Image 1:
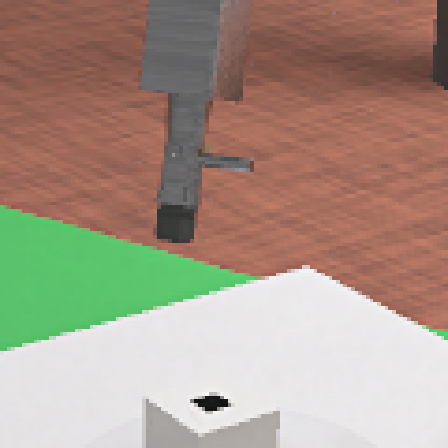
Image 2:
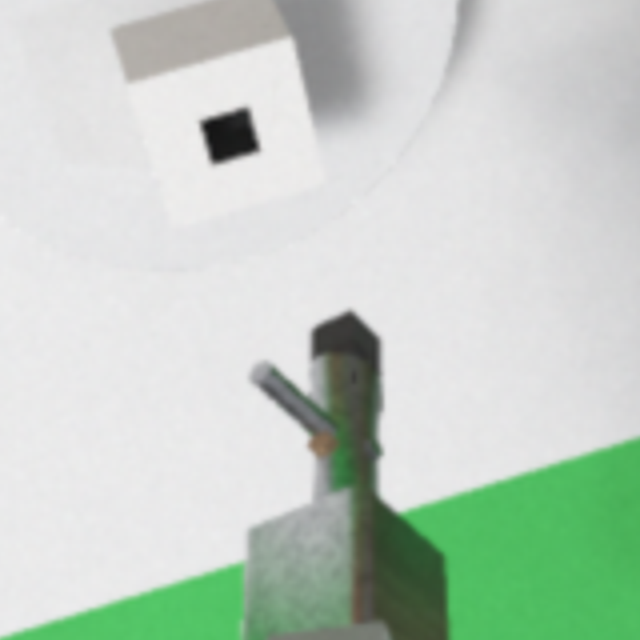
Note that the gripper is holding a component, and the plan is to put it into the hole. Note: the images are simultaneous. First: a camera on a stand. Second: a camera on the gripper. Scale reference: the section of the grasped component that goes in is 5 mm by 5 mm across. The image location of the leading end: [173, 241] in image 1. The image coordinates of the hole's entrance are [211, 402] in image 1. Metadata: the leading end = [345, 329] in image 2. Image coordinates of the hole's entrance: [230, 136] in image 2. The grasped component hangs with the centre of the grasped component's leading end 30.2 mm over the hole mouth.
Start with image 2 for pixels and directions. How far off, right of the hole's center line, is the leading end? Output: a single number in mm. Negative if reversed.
3.3

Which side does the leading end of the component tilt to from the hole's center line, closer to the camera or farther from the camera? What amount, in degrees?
10° closer

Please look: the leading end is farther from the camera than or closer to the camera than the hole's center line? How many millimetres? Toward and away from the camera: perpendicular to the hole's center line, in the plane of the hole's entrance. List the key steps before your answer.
Image 2: leading end at [345, 329], hole at [230, 136]
Image 1: leading end at [173, 241], hole at [211, 402]
Let g be the gap along the axis, d the offset away from image 2's camera, and s the offset to the right in image 2
s ≈ 3.3 mm
In image 2 it looks 20.5 mm out along the axis: 0.48 g + 0.88 d - 0.02 s = 20.5
In image 1 it looks 28.0 mm out along the axis: 0.89 g + 0.34 d - 0.32 s = 28.0
Solving: g = 30.0 mm, d = 7.0 mm
So: 7.0 mm farther

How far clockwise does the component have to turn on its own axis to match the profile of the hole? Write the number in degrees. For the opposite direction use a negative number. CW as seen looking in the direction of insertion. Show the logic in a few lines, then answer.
Across its leading end, its midline runs from [327, 337] to [364, 320]
Matched to the hole, that would run from [324, 331] to [367, 326]
So it's rolled about 24° counterclockwise
So: 24

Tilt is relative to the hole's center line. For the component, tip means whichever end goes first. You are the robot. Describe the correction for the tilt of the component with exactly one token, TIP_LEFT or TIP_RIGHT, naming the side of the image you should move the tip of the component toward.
TIP_LEFT

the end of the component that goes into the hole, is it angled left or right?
right

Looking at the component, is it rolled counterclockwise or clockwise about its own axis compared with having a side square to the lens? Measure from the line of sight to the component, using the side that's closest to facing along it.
counterclockwise
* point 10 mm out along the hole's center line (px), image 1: [212, 352]
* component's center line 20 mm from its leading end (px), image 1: [186, 126]
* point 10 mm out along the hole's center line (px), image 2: [248, 182]
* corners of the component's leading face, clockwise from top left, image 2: [315, 325], [351, 308], [376, 333], [339, 349]
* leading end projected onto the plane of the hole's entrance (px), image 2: [280, 177]
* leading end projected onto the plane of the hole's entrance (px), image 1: [172, 395]

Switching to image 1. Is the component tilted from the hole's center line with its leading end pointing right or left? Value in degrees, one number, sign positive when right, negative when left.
-6

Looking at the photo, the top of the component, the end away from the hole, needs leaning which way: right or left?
left
